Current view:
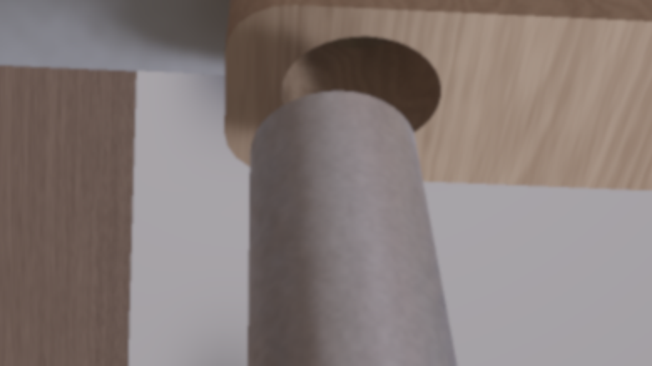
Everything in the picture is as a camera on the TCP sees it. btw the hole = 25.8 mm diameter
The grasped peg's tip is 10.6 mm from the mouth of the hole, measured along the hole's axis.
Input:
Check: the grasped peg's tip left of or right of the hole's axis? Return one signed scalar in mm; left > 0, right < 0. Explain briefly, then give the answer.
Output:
Leading end at (332, 144), hole at (361, 94)
Gap along the axis ≈ 10.6 mm
Pushed straight in, it lands at (331, 93)
Its miss has a component of 29.5 px left
Scale that way ≈ 6.2 px/mm
Offset = 29.5 / 6.2 = 4.8 mm
Answer: 4.8
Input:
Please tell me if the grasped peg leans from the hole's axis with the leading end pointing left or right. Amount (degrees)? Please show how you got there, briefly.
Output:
Leading end at (332, 144)
30 mm back along its center line: (347, 315)
If it were straight, that would be at (334, 326)
The difference has a component of 12.9 px right
At about 7.82 px/mm, that's 12.9 / 7.82 = 1.6 mm
Its tail end leans asin(1.6 / 30) = 3° that way, so its leading end points left
Answer: 3° left
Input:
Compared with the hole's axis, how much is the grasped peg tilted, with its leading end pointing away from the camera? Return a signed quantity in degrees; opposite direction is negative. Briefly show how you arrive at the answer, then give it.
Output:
If it were straight, the grasped peg would be seen about 50° from end-on
It's seen about 45° from end-on
Its tail end leans 50 - 45 = 5° towards the camera, so its leading end points away from the camera
Answer: 5
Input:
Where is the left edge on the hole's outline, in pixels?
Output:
(281, 96)
